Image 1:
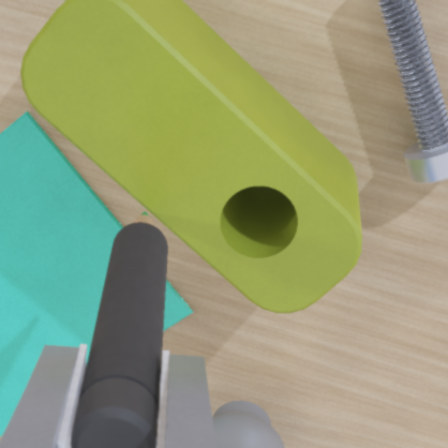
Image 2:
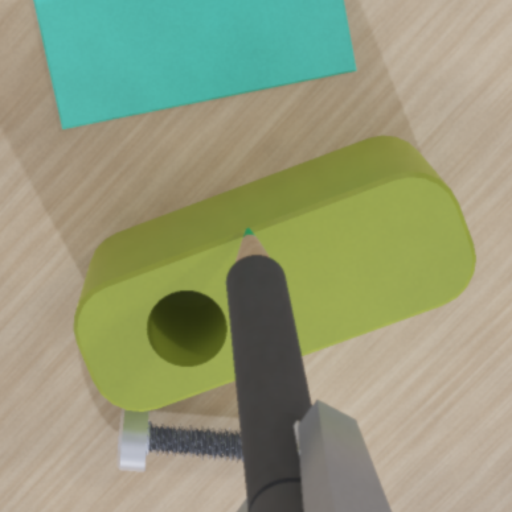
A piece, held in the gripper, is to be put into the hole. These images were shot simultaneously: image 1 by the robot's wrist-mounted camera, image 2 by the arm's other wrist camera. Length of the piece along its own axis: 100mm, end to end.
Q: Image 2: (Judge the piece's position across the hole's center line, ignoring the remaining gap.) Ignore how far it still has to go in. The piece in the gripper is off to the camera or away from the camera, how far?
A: To the camera, 20.4 mm.

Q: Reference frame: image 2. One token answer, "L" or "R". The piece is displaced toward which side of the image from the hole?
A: R

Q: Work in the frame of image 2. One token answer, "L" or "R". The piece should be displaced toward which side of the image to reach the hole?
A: L

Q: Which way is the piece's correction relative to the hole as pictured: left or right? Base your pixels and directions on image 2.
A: Left

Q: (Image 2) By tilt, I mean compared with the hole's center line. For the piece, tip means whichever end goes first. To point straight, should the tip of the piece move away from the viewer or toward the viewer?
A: away

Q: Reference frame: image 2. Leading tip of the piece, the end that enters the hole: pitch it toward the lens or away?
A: Away

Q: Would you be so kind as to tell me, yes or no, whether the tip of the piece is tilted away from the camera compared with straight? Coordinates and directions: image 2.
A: No
